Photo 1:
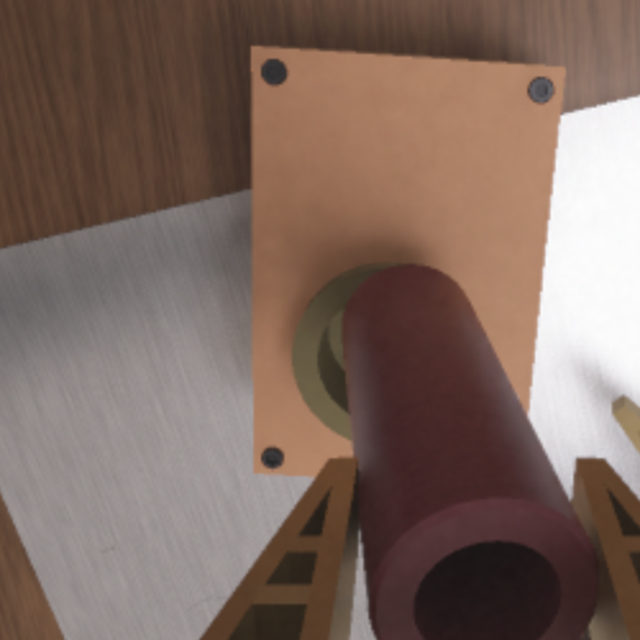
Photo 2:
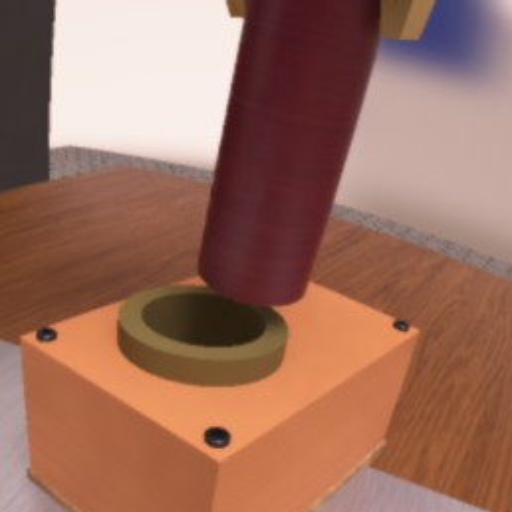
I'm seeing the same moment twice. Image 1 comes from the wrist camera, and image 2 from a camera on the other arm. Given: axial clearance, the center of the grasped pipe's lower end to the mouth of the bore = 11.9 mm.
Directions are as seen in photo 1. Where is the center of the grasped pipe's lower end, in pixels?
(408, 328)
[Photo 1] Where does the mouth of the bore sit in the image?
(386, 361)
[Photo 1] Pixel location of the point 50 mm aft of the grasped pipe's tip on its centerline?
(437, 428)
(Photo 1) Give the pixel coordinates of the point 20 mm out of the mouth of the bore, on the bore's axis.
(382, 389)
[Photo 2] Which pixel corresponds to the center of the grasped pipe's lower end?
(252, 275)
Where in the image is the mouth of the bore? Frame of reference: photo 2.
(204, 317)
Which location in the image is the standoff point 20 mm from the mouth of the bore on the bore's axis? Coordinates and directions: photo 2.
(212, 250)
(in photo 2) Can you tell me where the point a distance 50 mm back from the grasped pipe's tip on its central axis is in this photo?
(293, 107)
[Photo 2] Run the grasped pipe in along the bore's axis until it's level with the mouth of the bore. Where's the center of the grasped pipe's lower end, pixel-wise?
(246, 313)
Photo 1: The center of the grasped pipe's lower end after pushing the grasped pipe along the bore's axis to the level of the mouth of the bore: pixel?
(409, 314)
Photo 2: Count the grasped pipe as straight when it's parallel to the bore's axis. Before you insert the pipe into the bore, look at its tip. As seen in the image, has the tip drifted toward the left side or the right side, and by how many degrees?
The left side, 4 degrees
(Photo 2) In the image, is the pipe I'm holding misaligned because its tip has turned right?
No
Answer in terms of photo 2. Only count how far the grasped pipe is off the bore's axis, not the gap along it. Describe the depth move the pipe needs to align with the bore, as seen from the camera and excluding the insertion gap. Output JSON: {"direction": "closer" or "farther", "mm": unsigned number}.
{"direction": "closer", "mm": 7.3}
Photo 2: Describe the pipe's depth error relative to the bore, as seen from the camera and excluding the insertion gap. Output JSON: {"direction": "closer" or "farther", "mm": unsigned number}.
{"direction": "farther", "mm": 7.3}
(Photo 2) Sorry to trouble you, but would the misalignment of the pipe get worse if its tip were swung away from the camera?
Yes
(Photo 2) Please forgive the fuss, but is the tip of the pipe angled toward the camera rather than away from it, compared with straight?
No
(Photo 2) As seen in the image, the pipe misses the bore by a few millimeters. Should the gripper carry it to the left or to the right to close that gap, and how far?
To the left, 11.7 mm
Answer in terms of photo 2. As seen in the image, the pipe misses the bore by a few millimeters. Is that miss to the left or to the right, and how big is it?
To the right, 11.7 mm
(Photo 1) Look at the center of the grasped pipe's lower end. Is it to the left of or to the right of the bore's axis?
Right
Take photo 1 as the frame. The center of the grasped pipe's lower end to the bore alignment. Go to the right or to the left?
Left
